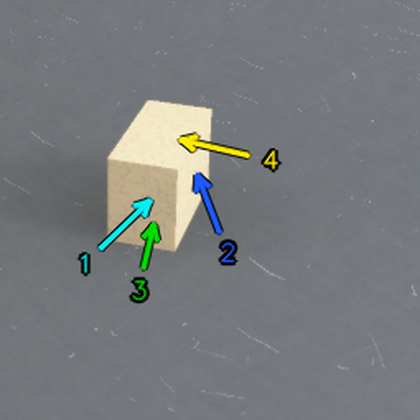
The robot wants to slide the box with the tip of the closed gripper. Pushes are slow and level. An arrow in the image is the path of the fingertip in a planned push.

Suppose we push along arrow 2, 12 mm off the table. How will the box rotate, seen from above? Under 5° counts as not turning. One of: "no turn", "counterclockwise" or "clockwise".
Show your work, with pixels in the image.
The push goes from (219, 231) to (197, 176).
In the image, it goes mostly up.
The center of mass is at (160, 172). Projected to the push's height, it's at (160, 192).
The push's line passes right of the center of mass.
Pushing up, right of the center of mass, turns it counterclockwise.
Answer: counterclockwise
